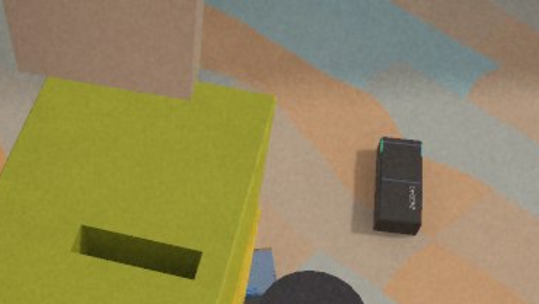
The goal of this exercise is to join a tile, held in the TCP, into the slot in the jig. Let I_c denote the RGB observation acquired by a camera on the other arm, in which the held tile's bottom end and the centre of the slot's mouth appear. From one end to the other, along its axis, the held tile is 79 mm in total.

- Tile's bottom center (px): (108, 72)
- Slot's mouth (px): (136, 251)
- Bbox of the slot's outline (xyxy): [70, 224, 202, 280]
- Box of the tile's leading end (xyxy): [18, 45, 198, 102]
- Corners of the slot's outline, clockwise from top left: (81, 224), (202, 251), (194, 280), (70, 251)

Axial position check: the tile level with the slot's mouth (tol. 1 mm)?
No
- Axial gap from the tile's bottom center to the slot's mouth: 43.4 mm
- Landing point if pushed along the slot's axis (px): (129, 250)

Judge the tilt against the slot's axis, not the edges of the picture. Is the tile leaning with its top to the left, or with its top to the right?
Top to the right

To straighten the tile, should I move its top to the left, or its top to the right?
Top to the left

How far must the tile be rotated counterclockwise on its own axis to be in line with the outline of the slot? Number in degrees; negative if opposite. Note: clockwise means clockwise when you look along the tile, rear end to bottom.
-3

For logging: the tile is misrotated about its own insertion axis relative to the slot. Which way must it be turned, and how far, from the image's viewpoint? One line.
clockwise 3 degrees
